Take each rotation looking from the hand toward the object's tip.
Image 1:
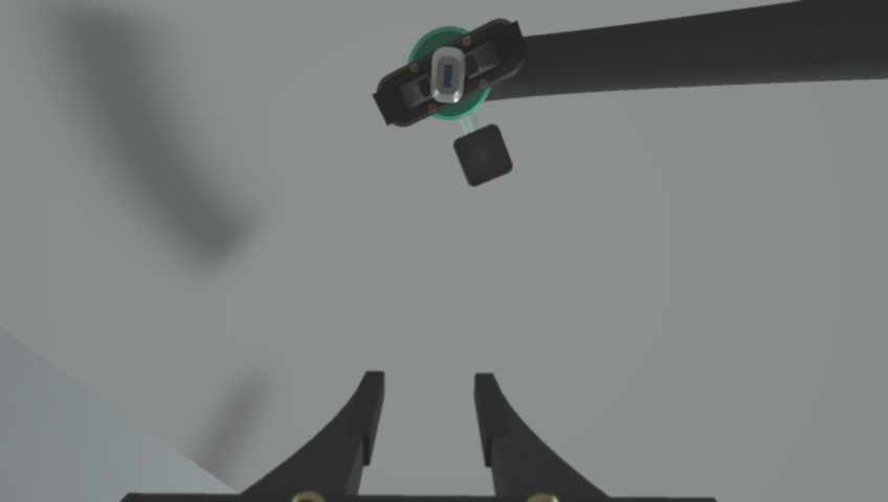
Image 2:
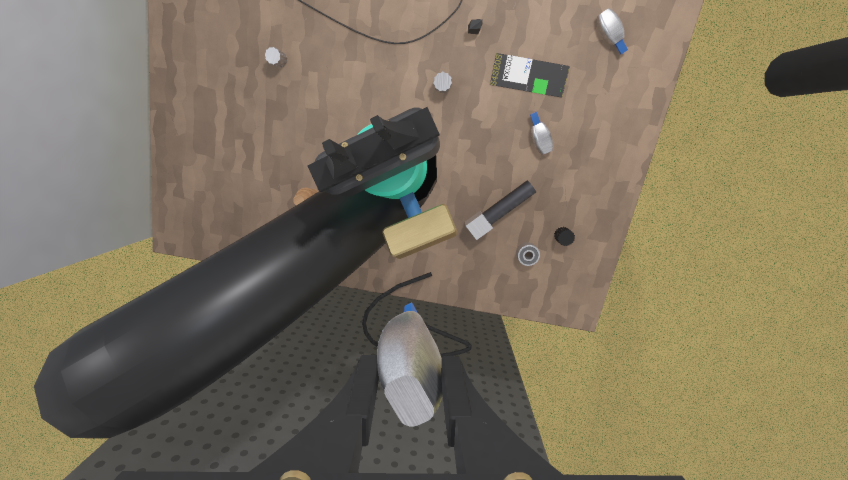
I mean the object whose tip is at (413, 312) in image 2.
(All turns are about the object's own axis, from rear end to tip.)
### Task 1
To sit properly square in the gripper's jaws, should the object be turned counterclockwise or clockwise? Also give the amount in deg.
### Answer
clockwise, 29°
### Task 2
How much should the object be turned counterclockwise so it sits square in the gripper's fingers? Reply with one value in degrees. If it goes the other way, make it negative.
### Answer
-29
